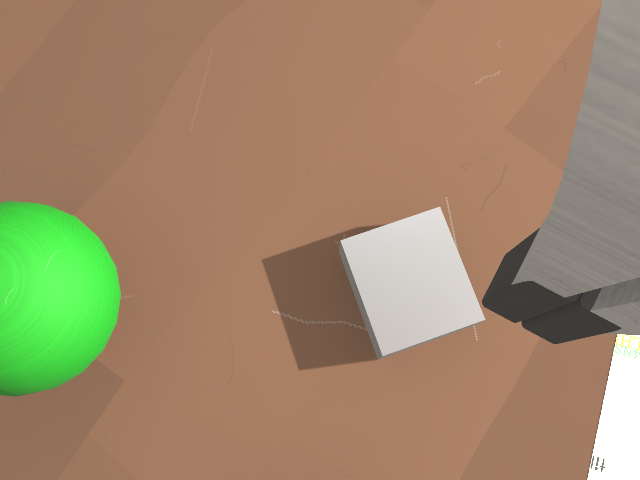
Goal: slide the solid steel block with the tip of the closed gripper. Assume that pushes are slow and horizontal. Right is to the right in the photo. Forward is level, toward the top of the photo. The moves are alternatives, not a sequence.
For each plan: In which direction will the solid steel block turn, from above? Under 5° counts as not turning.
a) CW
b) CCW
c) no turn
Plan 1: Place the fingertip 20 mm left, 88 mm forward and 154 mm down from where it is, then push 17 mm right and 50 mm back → c
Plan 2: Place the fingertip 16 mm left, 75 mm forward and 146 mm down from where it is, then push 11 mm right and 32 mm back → c
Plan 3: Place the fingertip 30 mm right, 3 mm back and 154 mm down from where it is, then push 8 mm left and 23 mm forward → b
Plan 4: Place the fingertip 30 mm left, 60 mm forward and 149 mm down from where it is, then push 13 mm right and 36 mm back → b
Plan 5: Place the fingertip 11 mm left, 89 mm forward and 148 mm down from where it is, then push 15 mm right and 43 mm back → a
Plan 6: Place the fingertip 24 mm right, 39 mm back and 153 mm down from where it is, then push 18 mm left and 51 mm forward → c
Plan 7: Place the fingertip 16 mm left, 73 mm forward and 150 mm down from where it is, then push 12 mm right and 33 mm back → c
